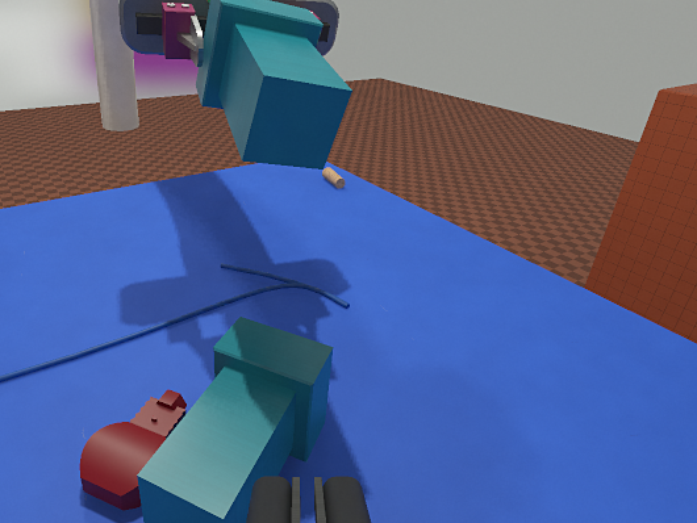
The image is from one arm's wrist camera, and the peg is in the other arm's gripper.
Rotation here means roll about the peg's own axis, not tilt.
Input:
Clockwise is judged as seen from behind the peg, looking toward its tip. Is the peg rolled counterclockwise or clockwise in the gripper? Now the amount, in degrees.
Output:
8 degrees counterclockwise
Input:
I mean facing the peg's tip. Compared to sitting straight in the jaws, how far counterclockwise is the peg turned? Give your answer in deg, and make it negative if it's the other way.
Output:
-8
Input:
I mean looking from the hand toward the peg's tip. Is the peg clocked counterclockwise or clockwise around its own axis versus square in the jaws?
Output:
counterclockwise
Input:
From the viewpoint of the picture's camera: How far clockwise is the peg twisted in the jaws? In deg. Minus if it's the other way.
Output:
8
